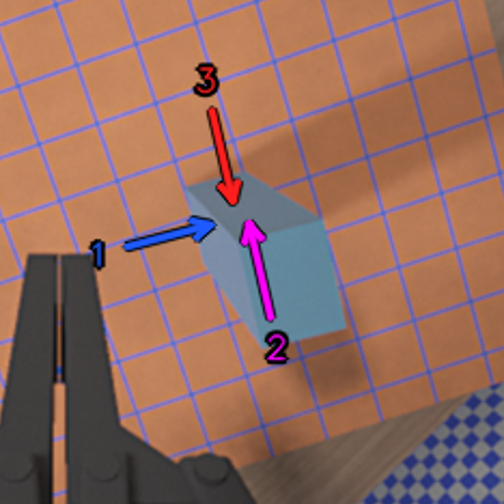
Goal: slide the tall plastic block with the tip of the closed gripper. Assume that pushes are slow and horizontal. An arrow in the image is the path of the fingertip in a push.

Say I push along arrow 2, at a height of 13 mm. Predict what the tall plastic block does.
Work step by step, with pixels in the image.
The push goes from (270, 317) to (249, 223).
In the image, it goes mostly up.
The center of mass is at (252, 245). Projected to the push's height, it's at (230, 224).
The push's line passes right of the center of mass.
Pushing up, right of the center of mass, turns it counterclockwise.
Answer: It slides, and turns counterclockwise by about 20° (seen from above).
